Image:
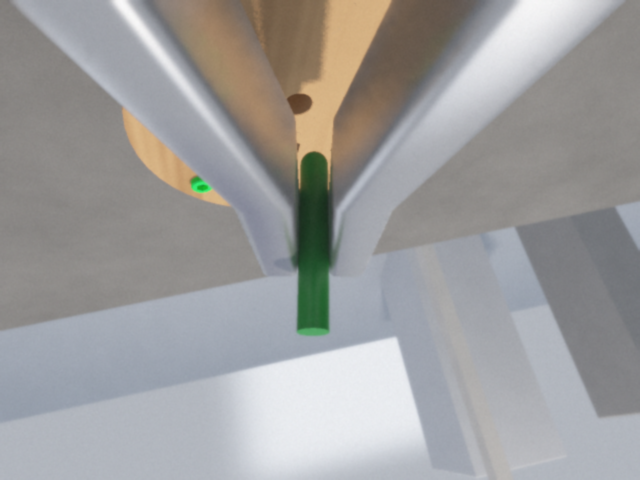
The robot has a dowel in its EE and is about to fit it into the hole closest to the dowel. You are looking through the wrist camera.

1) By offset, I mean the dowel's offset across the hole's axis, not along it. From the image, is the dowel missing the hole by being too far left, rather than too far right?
No
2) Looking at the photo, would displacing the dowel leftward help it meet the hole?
Yes
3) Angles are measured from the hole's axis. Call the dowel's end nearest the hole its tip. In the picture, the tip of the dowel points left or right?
right
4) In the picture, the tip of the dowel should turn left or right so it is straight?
left
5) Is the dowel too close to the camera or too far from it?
Too far
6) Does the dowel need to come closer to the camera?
Yes.
